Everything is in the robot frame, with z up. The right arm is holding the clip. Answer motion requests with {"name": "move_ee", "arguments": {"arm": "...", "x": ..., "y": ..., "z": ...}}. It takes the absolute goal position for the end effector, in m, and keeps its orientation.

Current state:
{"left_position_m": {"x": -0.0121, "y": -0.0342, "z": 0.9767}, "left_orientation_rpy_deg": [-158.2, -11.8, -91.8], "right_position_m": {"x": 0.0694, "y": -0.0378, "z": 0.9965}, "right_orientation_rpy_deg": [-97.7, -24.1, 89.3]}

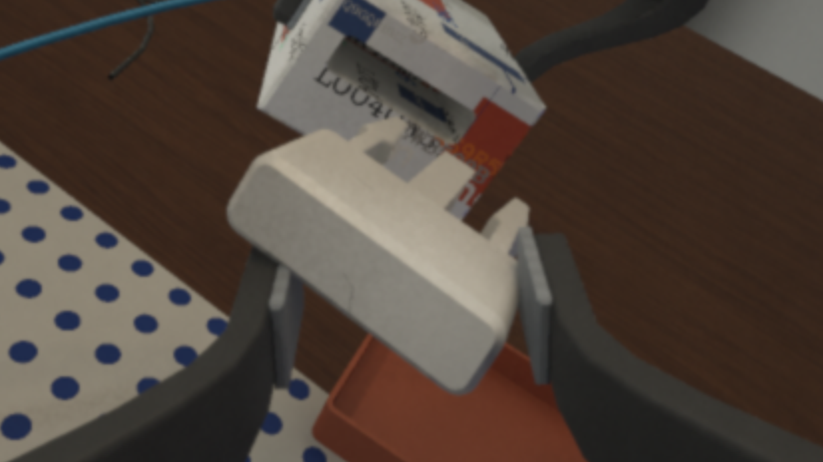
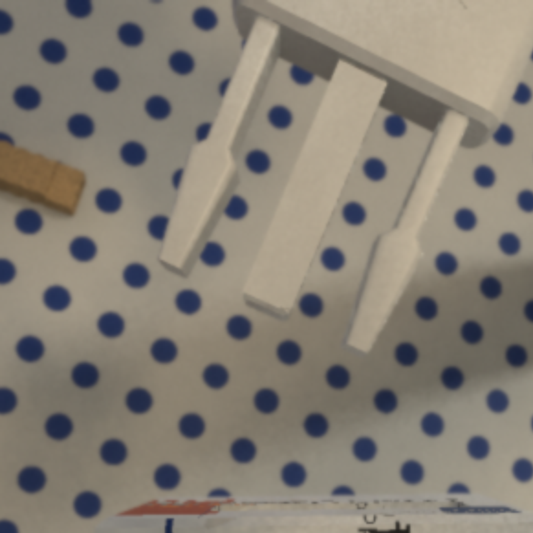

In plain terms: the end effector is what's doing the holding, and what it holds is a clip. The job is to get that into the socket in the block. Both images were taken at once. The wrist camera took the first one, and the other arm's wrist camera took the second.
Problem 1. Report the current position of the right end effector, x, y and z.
{"x": 0.0694, "y": -0.0378, "z": 0.9965}

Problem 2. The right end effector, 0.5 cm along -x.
{"name": "move_ee", "arguments": {"arm": "right", "x": 0.0644, "y": -0.0378, "z": 0.9965}}
